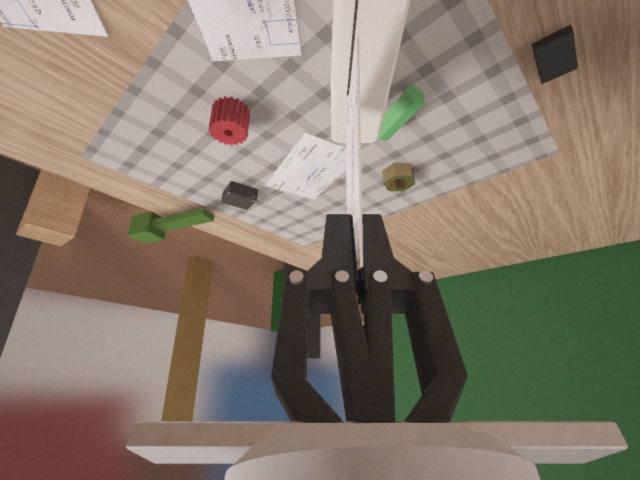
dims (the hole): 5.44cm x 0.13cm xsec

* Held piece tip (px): (351, 82)
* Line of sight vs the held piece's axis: 54.5°
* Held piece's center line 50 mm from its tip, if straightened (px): (356, 176)
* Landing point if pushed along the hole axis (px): (350, 64)

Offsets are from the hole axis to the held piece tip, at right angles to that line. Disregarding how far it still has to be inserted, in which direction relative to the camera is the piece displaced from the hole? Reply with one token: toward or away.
away

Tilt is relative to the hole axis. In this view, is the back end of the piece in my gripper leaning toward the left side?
Yes

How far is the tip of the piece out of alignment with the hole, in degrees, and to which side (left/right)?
2.1 degrees, right

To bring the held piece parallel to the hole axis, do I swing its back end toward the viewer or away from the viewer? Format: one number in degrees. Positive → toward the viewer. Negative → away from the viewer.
+12.6

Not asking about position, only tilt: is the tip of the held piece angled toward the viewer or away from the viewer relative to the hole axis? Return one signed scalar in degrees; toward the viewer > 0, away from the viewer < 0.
+12.6
